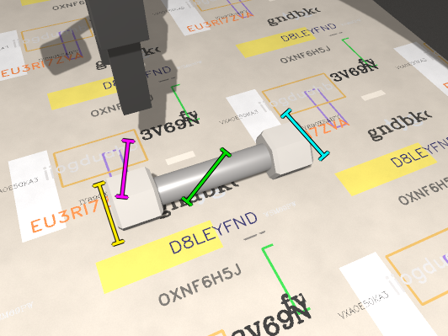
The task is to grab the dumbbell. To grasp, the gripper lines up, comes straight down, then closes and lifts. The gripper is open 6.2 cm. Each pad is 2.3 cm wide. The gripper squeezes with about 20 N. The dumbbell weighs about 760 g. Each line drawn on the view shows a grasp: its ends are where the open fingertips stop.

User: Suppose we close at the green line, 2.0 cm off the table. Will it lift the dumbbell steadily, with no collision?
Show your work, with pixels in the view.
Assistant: Open fingertips: (186, 201) and (225, 152)
Way in: a finger hits the dumbbell at (236, 151).
Answer: No.
